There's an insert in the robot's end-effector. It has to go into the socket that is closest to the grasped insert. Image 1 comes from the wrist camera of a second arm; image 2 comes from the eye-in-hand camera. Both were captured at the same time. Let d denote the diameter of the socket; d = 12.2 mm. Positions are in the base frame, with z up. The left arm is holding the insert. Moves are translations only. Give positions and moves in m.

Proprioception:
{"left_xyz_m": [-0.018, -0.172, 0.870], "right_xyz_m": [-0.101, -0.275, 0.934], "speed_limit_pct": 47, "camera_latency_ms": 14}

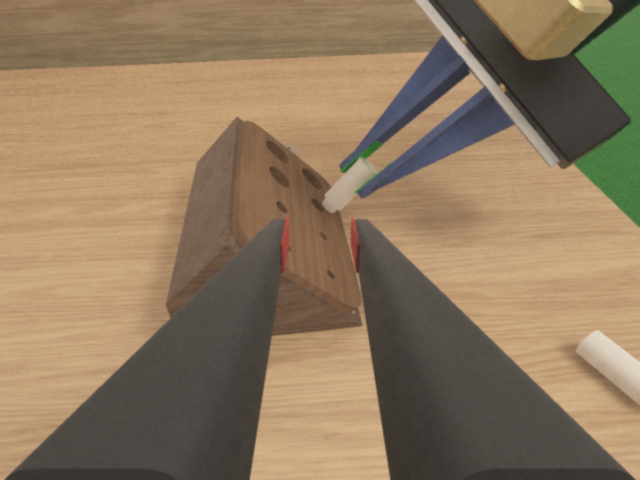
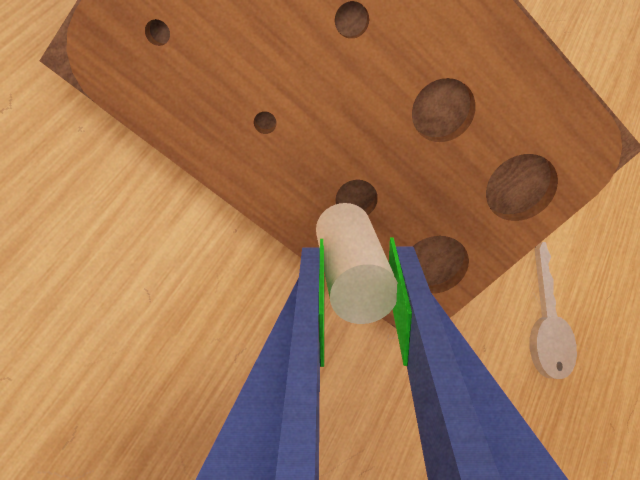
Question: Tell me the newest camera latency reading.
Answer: 14 ms

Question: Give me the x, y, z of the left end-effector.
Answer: [-0.018, -0.172, 0.870]

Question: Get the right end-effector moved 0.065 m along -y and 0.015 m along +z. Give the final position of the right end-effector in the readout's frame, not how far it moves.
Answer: [-0.101, -0.340, 0.949]
